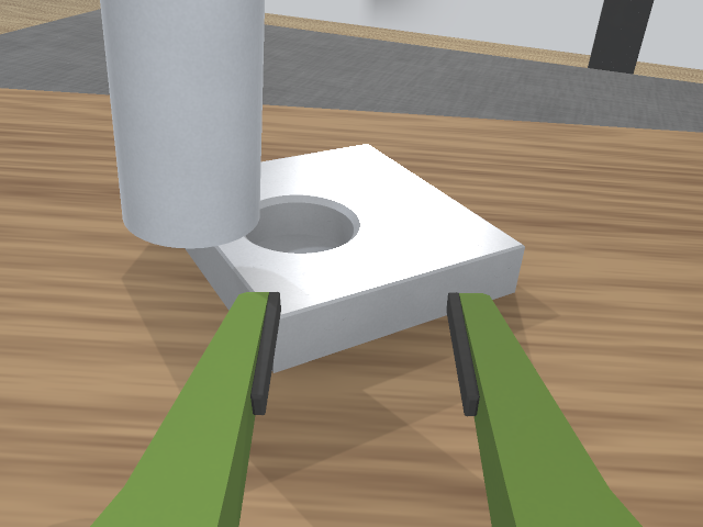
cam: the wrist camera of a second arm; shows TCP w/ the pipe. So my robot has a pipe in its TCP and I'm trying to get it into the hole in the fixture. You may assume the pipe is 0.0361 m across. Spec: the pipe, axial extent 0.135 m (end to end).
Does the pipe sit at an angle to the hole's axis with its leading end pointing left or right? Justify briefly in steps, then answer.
Leading end at x=192, y=213
50 mm back along its center line: x=185, y=22
If it were straight, that would be at x=176, y=21
The difference has a component of 9.0 px right
At about 4.46 px/mm, that's 9.0 / 4.46 = 2.0 mm
Its top leans asin(2.0 / 50) = 2° that way, so its leading end points left
Final answer: left
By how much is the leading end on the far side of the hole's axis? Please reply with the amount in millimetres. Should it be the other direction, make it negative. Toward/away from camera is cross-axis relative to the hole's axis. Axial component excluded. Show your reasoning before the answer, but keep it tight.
Leading end at x=192, y=213, hole at x=298, y=221
Gap along the axis ≈ 19.0 mm
Pushed straight in, it lands at x=197, y=272
Its miss has a component of 48.2 px towards the camera
Scale that way ≈ 1.63 px/mm
Offset = 48.2 / 1.63 = 29.6 mm
Final answer: -29.6
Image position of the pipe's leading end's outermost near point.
x=188, y=248
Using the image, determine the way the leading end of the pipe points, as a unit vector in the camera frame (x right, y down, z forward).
[-0.10, 0.84, 0.53]
